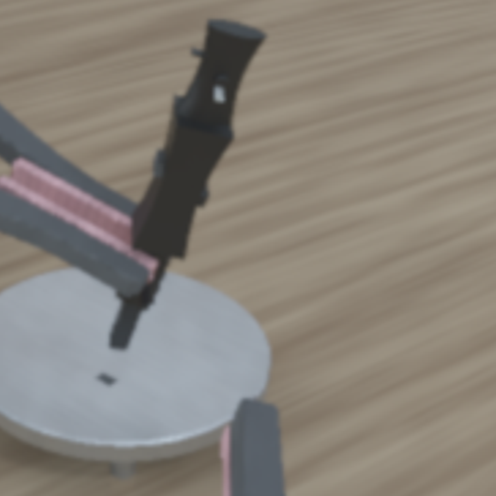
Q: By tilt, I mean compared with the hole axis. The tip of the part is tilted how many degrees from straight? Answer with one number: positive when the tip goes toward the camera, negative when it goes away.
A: -11°
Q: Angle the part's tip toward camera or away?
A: toward
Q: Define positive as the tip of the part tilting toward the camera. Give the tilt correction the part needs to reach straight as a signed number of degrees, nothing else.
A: 11
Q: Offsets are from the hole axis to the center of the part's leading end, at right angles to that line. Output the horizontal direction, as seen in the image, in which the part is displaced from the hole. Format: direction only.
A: right
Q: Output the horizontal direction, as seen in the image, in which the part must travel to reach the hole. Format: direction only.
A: left
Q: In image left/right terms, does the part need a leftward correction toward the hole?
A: Yes
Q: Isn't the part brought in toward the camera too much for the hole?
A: Yes
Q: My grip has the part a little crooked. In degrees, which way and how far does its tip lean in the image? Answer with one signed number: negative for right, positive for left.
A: 13°
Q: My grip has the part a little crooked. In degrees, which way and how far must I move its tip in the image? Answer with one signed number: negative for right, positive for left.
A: -13°
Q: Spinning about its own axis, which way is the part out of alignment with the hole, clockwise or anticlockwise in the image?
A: It's out anticlockwise.
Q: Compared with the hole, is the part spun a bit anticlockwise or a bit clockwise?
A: anticlockwise
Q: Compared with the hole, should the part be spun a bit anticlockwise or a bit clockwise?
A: clockwise
